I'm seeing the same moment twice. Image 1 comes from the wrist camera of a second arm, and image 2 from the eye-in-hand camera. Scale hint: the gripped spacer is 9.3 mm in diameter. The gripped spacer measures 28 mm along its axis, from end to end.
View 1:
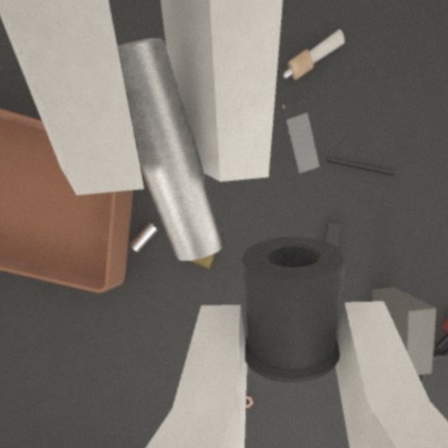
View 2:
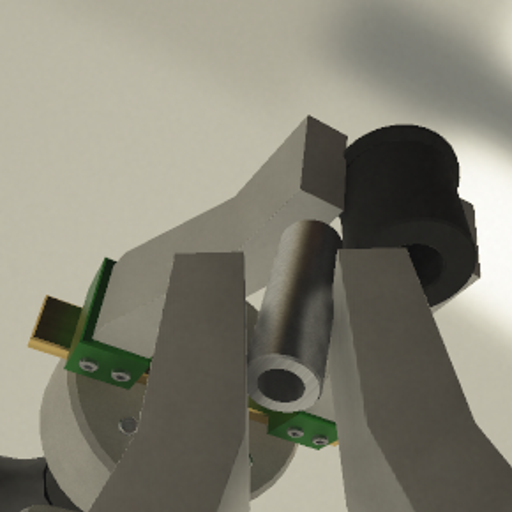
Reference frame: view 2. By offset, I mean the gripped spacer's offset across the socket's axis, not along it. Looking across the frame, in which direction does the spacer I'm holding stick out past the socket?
To the left.

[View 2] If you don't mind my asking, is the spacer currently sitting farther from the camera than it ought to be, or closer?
closer

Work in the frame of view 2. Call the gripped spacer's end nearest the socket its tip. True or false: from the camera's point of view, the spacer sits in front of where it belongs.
True

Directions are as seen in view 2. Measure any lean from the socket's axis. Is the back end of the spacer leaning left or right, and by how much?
Left, 8°

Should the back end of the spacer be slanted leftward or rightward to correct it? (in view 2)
It should be slanted rightward.

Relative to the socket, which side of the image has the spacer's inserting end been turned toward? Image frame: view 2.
Right

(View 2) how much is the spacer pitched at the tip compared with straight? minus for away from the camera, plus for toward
-8°

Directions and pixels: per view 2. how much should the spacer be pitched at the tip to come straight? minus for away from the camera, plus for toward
+8°

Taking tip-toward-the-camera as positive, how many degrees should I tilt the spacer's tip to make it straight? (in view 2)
8 degrees
